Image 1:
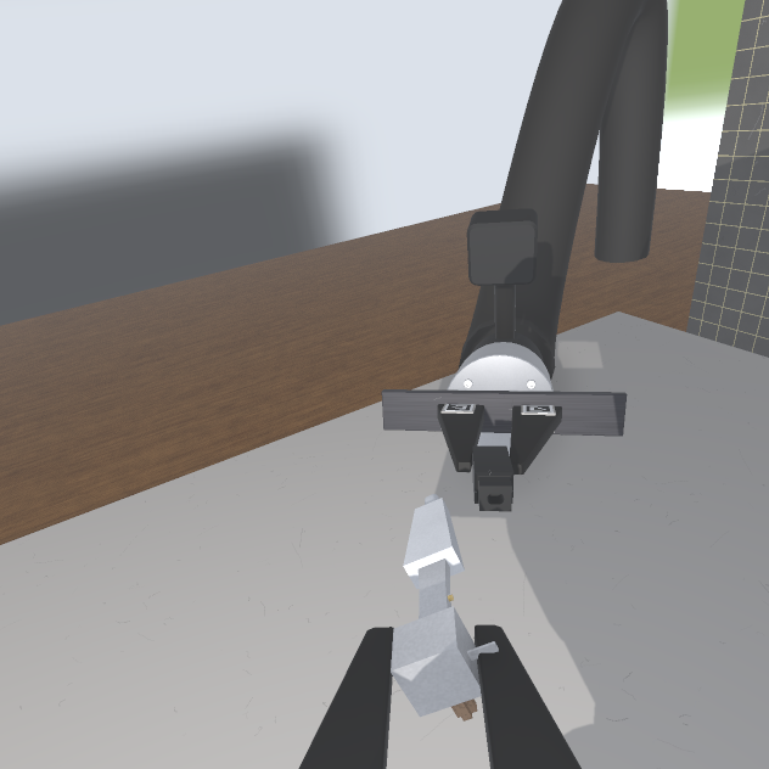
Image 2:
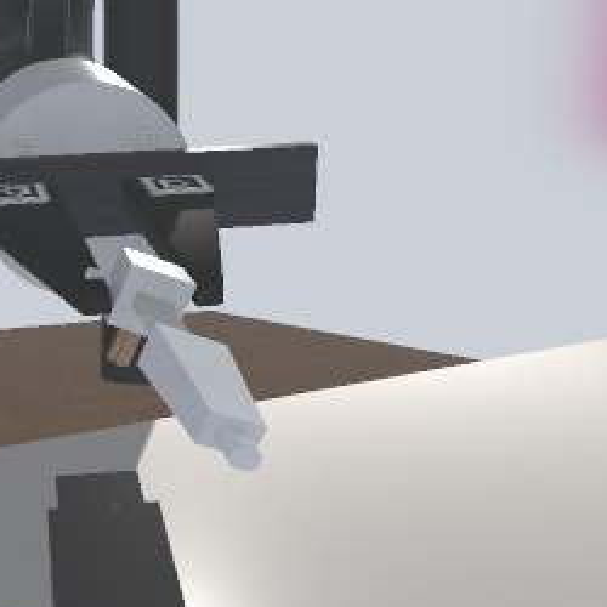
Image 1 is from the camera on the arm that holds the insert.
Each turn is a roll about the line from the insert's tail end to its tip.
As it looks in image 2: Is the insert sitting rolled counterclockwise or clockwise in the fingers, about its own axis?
clockwise

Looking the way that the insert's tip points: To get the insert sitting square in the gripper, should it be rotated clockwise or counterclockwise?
clockwise

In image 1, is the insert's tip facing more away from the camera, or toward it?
away
